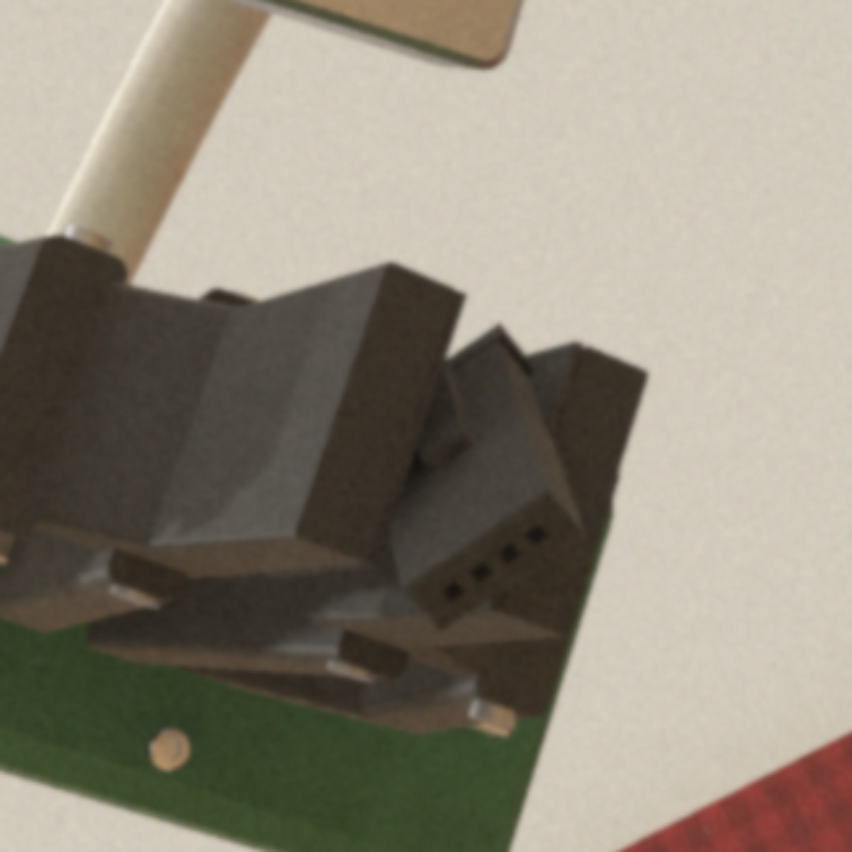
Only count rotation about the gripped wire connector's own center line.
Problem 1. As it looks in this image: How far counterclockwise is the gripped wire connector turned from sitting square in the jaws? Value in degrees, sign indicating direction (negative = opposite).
-27.3
